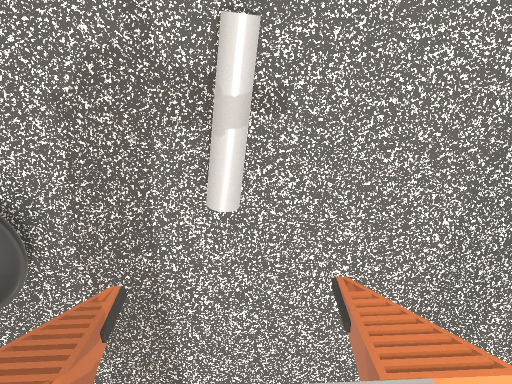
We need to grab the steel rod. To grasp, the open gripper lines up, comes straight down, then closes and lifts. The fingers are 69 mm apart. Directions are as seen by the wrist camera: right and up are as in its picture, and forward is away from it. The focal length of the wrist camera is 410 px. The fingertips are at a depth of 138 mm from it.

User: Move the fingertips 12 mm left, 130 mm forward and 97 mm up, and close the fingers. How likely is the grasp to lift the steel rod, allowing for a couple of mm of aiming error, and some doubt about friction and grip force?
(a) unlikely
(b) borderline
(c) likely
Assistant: c

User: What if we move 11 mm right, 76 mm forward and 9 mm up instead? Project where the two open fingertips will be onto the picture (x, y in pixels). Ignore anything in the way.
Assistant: (192, 237) and (325, 231)

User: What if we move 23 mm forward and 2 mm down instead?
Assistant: (144, 282) and (320, 274)
